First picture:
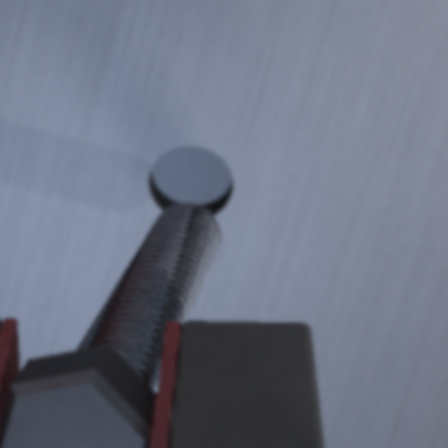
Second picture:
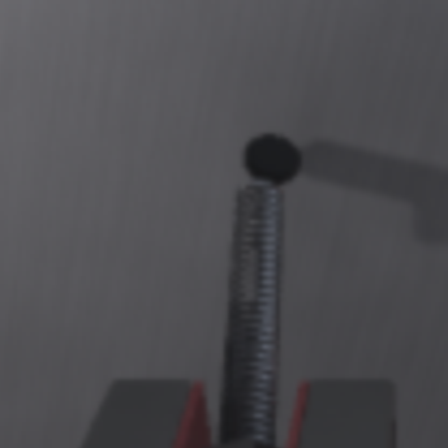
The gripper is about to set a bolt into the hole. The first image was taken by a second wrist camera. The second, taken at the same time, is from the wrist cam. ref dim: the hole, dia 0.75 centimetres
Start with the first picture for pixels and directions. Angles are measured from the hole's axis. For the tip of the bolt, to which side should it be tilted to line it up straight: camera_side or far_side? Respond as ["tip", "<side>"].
["tip", "camera_side"]
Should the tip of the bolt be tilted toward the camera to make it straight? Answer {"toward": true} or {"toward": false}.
{"toward": true}
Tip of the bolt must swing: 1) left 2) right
1
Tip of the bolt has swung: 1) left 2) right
2
